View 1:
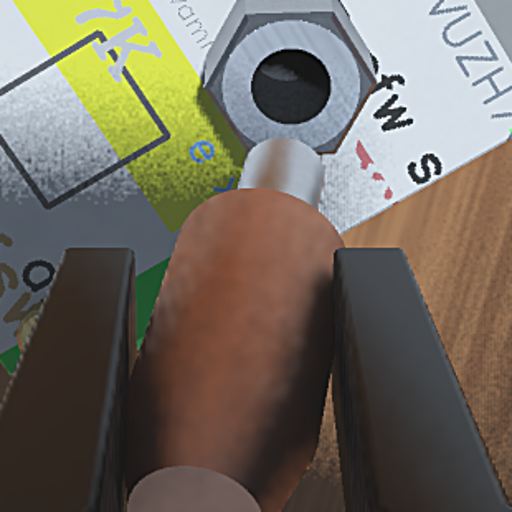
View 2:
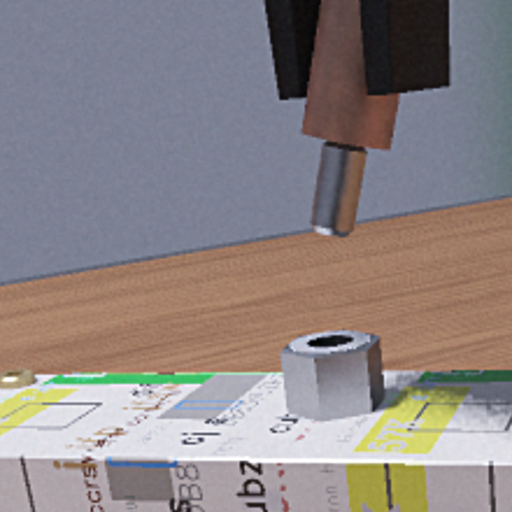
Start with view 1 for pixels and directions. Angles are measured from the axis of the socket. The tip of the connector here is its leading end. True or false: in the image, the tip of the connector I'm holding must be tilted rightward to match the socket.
False

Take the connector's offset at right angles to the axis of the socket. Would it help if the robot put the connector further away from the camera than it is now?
No

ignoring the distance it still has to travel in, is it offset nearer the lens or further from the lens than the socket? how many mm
further from the lens, 1 mm

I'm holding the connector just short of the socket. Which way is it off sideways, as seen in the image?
Left.

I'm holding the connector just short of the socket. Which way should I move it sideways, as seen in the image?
Right.

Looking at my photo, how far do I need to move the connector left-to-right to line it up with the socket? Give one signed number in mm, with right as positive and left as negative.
+1 mm

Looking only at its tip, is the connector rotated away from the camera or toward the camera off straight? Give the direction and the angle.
Toward the camera, 11°

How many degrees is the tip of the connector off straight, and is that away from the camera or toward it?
11°, toward the camera
